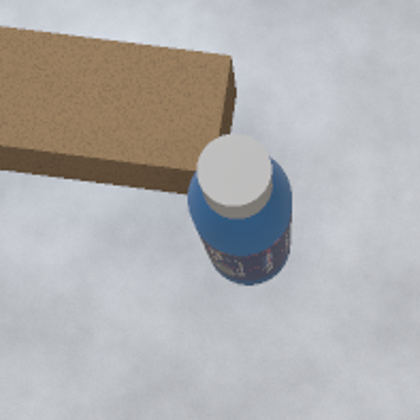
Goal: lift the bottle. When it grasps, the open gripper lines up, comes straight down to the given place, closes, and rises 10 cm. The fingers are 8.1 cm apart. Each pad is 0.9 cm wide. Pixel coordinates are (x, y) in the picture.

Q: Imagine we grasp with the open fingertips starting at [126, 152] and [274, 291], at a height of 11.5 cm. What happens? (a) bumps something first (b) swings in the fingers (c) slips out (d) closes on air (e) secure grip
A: c
